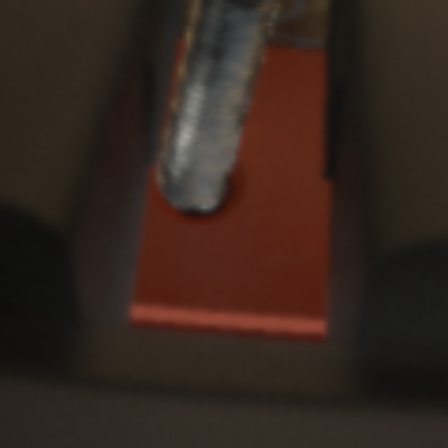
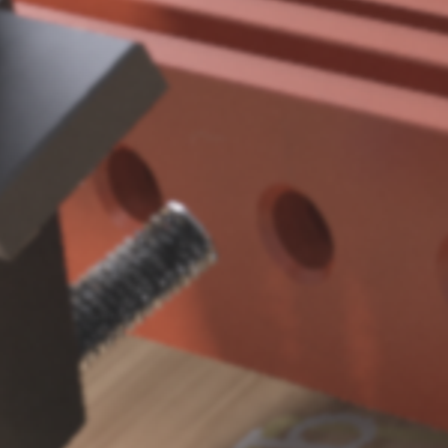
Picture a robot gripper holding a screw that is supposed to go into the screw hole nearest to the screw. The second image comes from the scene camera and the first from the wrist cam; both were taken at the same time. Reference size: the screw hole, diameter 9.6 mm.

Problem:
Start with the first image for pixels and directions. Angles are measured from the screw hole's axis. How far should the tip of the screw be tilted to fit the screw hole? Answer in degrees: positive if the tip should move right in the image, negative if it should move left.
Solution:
+11°
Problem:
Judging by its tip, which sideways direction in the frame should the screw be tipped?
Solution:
Right
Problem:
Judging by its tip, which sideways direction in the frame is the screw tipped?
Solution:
Left
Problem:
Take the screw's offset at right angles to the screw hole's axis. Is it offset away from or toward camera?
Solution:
Toward
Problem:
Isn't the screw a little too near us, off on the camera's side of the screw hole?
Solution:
Yes
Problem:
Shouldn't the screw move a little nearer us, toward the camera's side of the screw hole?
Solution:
No
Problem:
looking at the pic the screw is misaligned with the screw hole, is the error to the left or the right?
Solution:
to the left
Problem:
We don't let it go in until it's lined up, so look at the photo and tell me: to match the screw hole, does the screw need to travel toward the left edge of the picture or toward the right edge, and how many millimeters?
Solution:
Toward the right edge, 0.9 mm
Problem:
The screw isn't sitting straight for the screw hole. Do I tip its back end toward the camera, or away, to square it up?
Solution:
Toward
